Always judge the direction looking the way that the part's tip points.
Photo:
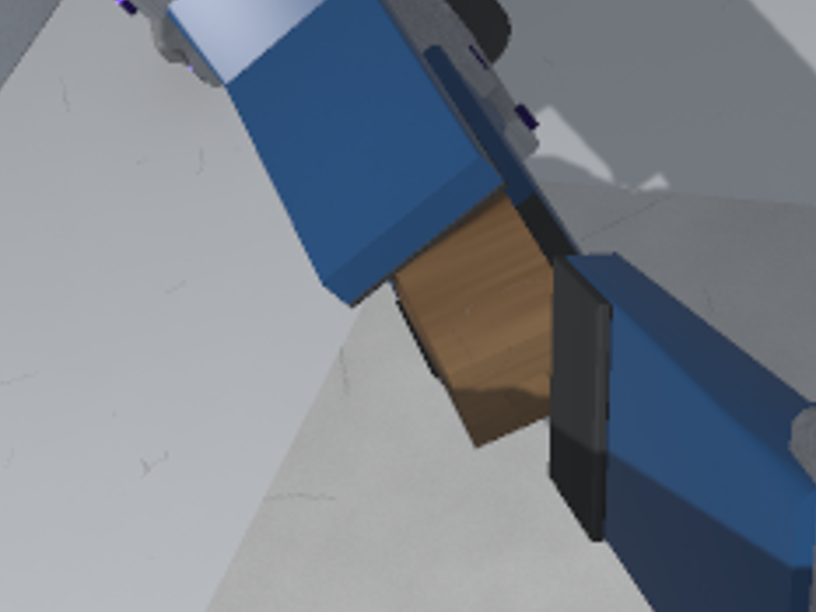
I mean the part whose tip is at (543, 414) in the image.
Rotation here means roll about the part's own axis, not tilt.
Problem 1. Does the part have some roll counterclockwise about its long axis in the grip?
yes

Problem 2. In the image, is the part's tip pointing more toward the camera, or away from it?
toward
